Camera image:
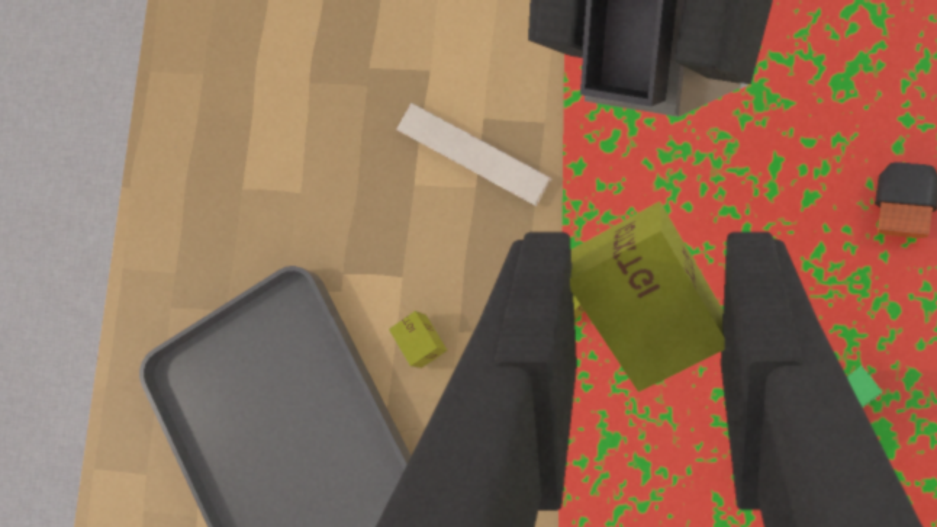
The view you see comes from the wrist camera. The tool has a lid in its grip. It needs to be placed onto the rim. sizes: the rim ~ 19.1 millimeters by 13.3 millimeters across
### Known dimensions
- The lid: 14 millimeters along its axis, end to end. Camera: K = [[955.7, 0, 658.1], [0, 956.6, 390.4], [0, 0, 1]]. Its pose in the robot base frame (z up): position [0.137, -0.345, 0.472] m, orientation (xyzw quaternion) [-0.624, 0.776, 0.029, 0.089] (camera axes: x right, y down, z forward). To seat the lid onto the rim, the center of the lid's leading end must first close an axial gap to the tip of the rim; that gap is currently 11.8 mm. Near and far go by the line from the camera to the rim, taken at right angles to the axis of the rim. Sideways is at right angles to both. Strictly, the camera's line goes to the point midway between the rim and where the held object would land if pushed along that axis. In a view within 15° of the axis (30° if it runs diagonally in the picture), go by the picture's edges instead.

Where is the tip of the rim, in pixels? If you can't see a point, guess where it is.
[620, 43]

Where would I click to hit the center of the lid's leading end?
[649, 280]

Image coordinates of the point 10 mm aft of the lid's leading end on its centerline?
[649, 304]

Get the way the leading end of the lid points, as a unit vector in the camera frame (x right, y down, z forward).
[-0.01, -0.49, 0.87]

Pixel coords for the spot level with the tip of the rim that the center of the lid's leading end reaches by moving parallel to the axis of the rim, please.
[668, 262]

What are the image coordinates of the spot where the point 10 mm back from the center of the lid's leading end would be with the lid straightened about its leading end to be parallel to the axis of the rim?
[630, 297]

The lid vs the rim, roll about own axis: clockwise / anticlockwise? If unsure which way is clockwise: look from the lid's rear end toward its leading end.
Anticlockwise

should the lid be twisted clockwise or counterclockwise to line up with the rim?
clockwise

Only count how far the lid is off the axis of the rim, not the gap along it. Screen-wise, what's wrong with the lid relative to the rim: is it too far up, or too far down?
It's too far down on the screen.

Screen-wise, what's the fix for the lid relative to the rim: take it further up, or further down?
Take it further up on the screen.

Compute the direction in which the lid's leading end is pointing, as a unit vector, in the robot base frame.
[0.57, 0.04, -0.82]

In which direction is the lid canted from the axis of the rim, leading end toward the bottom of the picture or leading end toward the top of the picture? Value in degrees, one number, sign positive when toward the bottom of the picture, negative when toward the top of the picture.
-14

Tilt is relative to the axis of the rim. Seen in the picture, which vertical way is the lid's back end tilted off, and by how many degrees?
Down, 14°

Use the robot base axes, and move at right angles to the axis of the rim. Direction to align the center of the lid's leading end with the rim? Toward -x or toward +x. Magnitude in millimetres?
35.0 mm +x

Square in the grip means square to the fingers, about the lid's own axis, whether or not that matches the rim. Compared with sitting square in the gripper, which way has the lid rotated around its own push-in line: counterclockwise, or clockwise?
It has rotated counterclockwise, by 30 degrees.

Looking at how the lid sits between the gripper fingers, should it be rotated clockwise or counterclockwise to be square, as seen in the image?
Clockwise

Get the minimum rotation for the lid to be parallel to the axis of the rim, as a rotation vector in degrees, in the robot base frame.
[-13, 10, -8]

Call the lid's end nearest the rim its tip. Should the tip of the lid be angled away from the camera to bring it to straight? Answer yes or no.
no

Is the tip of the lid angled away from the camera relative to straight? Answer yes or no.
yes
